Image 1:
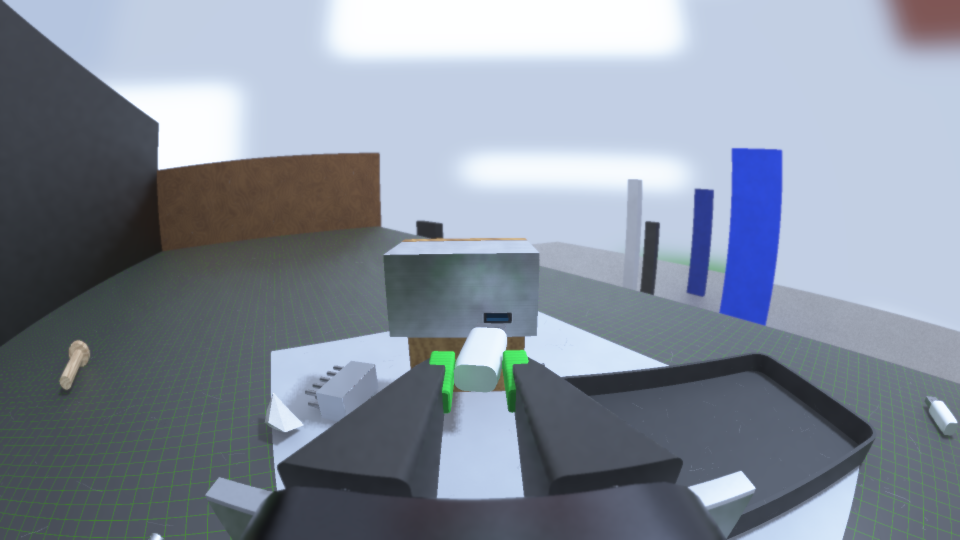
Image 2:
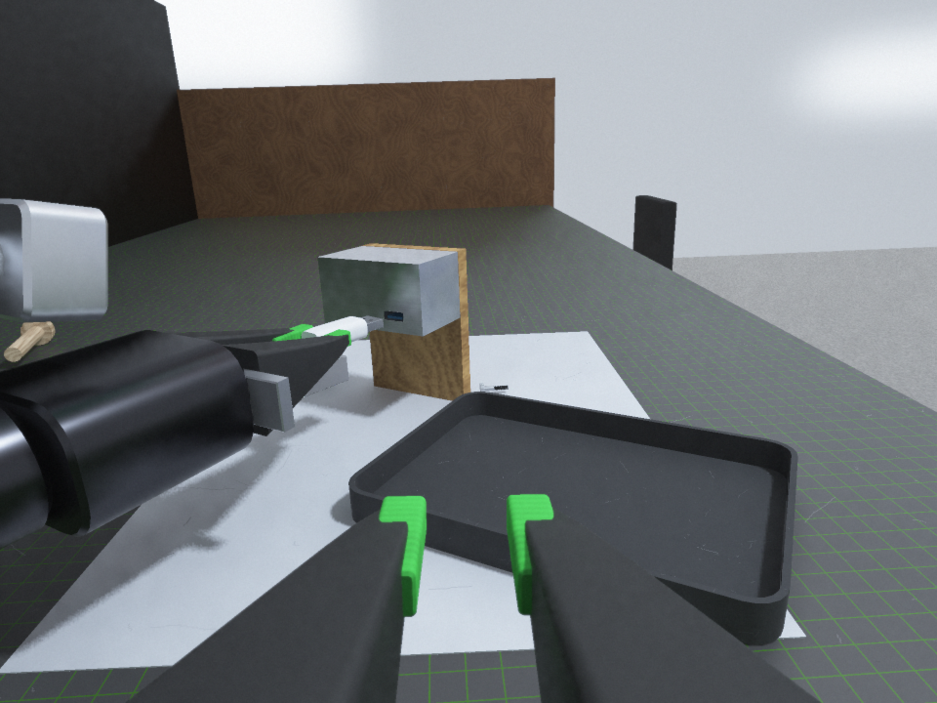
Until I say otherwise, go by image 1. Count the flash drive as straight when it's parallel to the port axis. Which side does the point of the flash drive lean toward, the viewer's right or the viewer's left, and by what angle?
The viewer's right, 9°
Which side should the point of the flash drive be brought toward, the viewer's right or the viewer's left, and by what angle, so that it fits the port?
The viewer's left, 9°
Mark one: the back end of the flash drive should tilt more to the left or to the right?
right
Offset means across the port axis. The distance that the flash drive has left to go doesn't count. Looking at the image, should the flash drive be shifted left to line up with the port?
No
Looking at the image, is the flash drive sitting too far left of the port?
Yes
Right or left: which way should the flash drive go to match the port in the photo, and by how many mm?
Right, 3 mm
